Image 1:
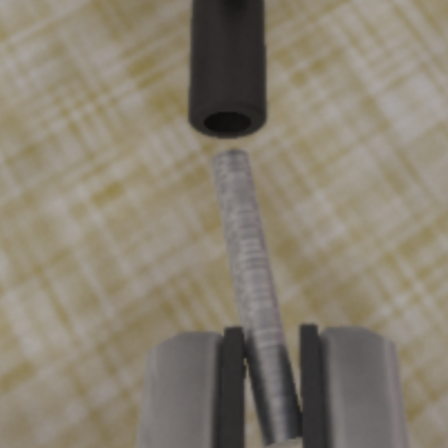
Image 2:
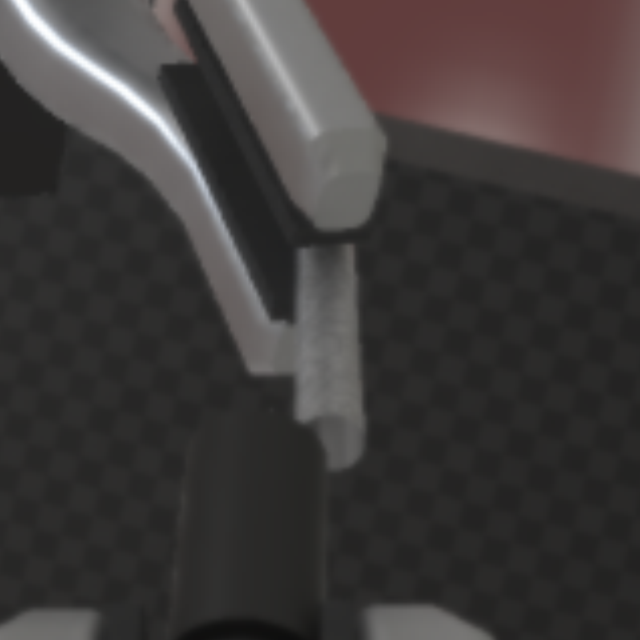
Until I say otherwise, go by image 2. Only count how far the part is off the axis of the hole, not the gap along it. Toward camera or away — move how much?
0.7 mm toward the camera.
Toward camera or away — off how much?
0.7 mm away from the camera.
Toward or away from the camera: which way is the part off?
Away from the camera
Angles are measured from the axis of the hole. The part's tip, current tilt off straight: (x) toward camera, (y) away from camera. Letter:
x
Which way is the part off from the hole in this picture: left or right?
right
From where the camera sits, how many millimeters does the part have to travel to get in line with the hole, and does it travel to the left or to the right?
4.2 mm, to the left
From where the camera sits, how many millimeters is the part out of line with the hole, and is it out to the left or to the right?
4.2 mm, to the right
